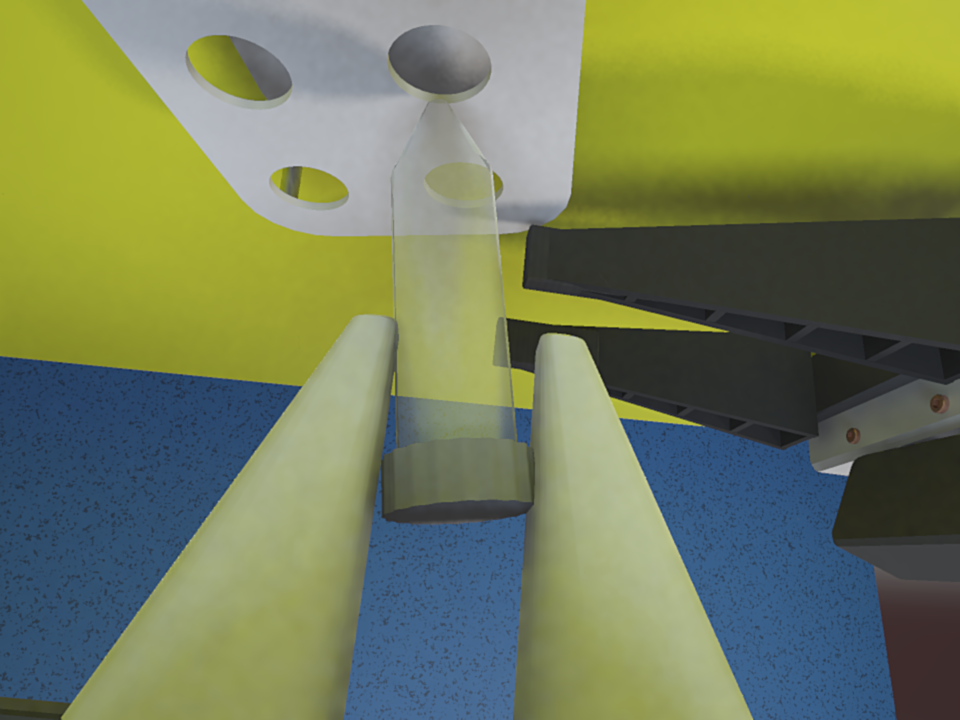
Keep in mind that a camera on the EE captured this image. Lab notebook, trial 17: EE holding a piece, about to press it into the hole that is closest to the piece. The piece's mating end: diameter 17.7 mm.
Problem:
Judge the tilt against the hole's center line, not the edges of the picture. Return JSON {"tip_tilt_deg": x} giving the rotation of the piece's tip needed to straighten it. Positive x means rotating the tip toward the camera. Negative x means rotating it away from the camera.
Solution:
{"tip_tilt_deg": 4}

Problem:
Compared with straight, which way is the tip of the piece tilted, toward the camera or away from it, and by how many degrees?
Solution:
Away from the camera, 4°

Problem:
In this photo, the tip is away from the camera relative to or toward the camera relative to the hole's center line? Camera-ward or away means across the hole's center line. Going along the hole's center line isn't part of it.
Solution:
away

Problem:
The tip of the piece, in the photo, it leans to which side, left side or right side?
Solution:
left

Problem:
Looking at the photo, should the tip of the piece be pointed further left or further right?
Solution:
It should be pointed further right.

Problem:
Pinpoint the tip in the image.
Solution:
[437, 107]

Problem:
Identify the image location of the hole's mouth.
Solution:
[439, 67]

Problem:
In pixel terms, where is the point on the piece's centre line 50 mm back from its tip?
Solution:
[452, 362]

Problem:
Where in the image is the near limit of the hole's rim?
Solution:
[442, 25]

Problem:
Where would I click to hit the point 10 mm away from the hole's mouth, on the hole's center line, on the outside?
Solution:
[436, 114]

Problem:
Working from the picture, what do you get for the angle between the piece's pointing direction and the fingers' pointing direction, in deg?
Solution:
10°

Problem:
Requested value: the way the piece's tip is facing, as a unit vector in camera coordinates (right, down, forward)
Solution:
[-0.07, -0.93, 0.37]

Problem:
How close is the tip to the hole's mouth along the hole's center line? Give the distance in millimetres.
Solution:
4.1 mm

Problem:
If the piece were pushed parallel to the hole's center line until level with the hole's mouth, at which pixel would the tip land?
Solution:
[439, 89]

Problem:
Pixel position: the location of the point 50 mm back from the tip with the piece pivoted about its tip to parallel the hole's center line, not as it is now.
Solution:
[419, 369]

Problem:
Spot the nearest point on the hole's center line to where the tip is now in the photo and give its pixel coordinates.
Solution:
[438, 86]
